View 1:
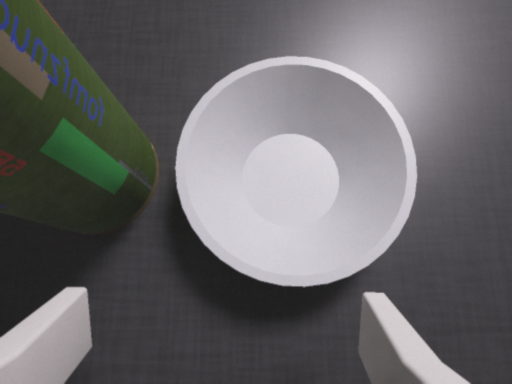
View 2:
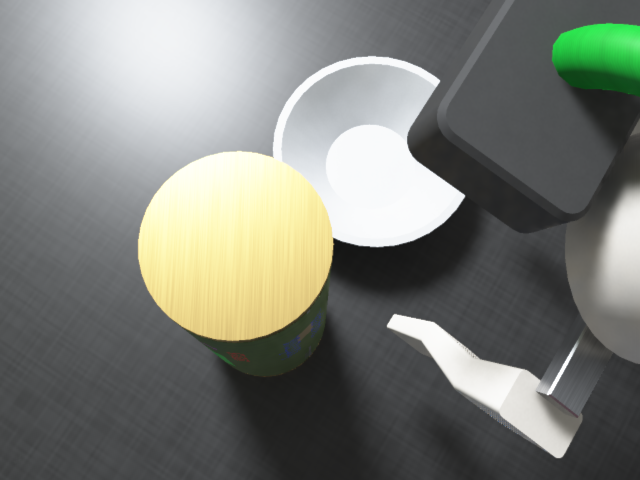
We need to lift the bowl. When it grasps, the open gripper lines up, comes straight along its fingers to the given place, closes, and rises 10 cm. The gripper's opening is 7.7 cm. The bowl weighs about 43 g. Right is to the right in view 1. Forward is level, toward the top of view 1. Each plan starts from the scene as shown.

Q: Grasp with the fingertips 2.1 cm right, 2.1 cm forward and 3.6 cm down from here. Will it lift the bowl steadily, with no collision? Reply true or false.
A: false

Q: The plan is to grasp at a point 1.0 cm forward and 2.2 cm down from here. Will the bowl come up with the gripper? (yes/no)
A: no

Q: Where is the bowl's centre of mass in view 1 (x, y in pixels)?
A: (292, 173)

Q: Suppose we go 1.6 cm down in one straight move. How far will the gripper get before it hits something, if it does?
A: All the way
